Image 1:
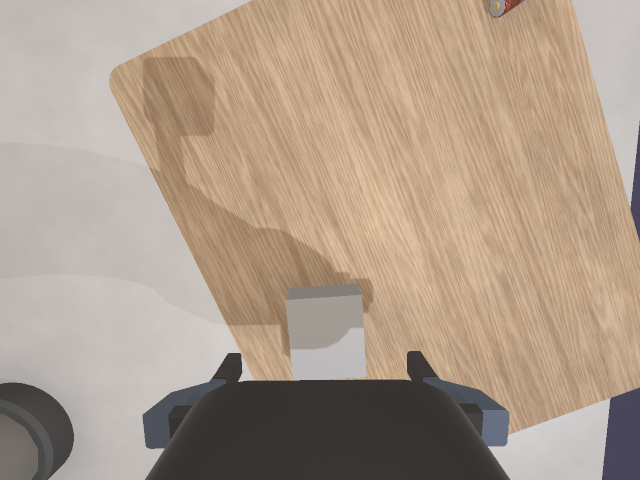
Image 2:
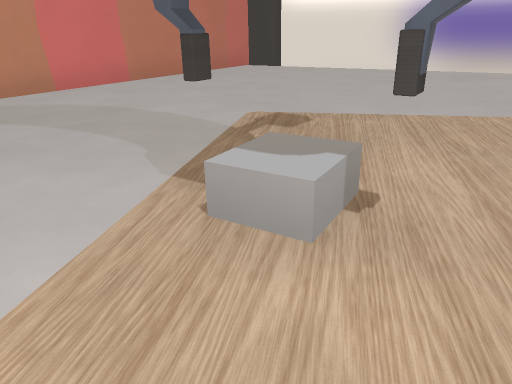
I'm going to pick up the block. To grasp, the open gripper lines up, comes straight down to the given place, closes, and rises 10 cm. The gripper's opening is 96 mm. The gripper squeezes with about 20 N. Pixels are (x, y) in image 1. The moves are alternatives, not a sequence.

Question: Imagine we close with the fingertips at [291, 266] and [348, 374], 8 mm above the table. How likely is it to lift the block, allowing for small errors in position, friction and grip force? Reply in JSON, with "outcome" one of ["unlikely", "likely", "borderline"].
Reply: {"outcome": "likely"}

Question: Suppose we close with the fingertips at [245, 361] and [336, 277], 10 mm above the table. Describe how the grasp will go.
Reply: It slips out as the fingers close.

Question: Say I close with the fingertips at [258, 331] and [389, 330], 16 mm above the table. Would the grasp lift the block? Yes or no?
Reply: Yes

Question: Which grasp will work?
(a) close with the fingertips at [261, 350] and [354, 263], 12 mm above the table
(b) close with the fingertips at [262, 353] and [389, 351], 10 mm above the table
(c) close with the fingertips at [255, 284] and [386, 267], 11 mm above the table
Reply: (b)

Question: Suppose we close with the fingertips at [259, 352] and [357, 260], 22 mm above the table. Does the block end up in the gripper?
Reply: No.

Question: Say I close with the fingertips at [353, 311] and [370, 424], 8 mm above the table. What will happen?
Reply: A finger hits the block on the way in.

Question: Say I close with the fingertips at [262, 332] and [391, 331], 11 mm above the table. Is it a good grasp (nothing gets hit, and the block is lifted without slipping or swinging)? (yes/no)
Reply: yes

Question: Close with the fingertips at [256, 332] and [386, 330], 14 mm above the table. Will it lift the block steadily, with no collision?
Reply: Yes
